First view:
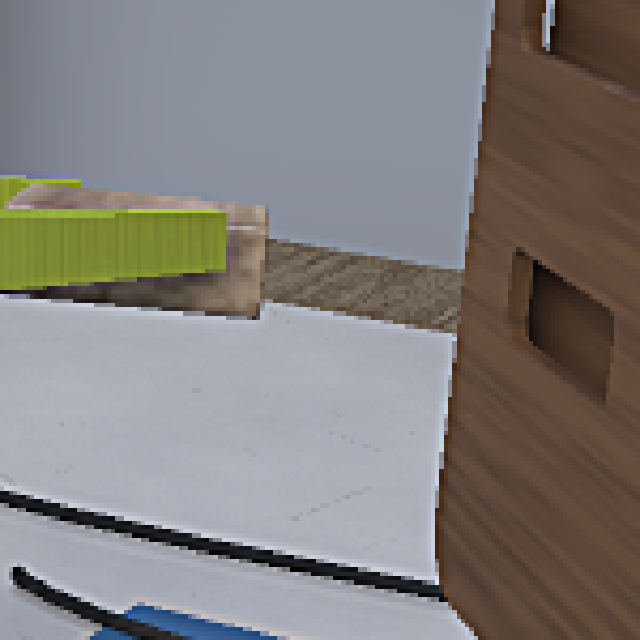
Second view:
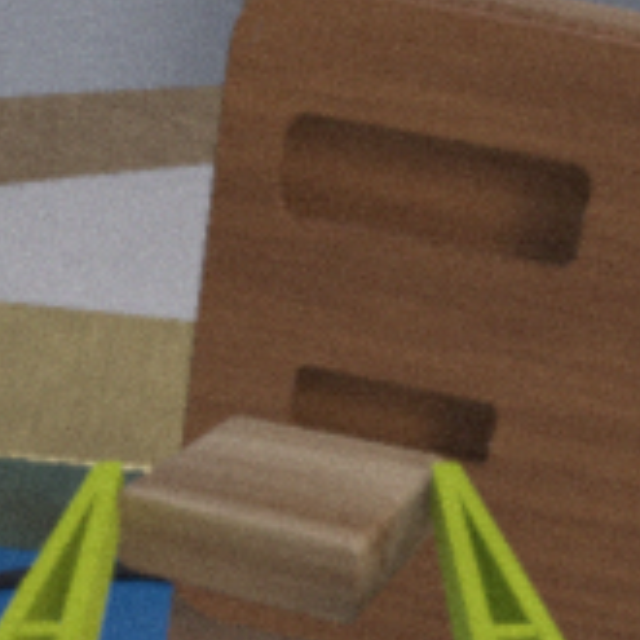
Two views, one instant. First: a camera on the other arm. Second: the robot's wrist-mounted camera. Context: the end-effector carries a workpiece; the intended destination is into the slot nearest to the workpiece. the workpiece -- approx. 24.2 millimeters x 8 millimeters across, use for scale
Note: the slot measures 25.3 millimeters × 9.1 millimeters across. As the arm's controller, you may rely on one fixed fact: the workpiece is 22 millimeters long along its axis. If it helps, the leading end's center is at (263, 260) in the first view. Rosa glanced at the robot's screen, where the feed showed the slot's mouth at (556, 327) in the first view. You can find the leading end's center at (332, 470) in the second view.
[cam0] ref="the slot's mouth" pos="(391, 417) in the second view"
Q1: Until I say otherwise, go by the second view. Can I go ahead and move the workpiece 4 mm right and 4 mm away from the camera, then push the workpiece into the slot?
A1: Not yet. Tilt the workpiece's tail end 15° right, pivoting on its leading end. Roll it 7° clockwise, as seen from its tail end. Then make that move, and guide it straight in.
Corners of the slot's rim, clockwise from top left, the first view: (514, 245), (617, 314), (603, 417), (502, 338)
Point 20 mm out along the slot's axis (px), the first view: (345, 323)
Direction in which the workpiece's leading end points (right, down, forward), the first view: [1.00, 0.10, 0.00]
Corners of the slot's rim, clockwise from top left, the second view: (295, 362), (500, 404), (485, 472), (285, 430)
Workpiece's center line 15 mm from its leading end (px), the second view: (267, 526)
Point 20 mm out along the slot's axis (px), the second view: (369, 488)
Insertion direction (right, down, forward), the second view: [0.21, -0.40, 0.89]
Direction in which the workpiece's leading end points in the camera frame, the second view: [0.45, -0.32, 0.83]
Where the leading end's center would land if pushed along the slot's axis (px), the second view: (368, 376)
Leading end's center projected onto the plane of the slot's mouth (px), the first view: (548, 267)
